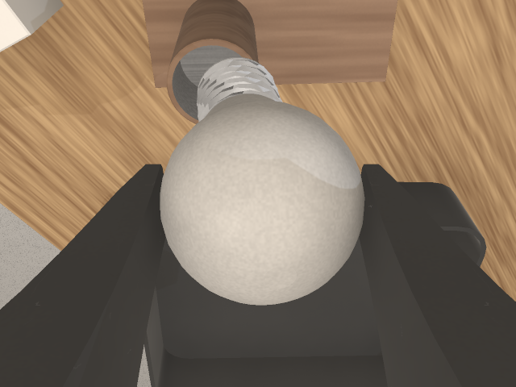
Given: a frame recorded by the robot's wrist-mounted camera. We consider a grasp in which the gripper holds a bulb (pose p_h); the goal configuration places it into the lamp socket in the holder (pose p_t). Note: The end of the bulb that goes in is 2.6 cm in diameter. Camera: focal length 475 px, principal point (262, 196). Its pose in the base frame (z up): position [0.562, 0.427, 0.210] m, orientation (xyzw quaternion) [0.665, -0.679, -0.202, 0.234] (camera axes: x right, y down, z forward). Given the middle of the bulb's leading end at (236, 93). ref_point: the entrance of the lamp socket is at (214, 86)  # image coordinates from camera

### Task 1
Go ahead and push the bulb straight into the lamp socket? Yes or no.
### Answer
No. Swing the bulb's back end 6° to the left and 3° nearer to the camera, pivoting on its leading end. Shift the bulb 7 mm to the left and 1 mm nearer to the camera. Then guide it straight in.

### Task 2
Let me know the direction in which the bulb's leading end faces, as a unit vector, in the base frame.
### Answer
[0.06, 0.11, -0.99]

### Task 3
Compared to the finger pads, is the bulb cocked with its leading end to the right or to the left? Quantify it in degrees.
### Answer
9° left

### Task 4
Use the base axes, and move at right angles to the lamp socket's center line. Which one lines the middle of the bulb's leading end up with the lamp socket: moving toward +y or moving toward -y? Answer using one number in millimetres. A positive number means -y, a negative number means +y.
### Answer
-7

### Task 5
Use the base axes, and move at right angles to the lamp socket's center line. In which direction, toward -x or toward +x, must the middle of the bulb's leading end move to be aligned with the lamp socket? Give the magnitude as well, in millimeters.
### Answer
2 mm +x

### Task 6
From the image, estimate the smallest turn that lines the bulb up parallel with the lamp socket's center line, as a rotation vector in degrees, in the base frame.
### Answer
[-6, 4, 0]

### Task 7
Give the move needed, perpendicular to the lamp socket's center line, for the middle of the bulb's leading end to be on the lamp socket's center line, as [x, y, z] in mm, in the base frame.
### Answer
[1.8, 7.0, 0.0]
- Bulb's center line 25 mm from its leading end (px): (245, 134)
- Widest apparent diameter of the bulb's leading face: 73 px
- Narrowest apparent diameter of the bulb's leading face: 66 px
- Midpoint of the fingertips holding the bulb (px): (262, 190)
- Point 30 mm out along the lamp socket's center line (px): (210, 130)
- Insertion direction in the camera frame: [-0.05, -0.59, 0.81]
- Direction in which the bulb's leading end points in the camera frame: [-0.15, -0.63, 0.76]
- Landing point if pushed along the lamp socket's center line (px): (236, 91)
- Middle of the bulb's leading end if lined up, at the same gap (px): (213, 88)
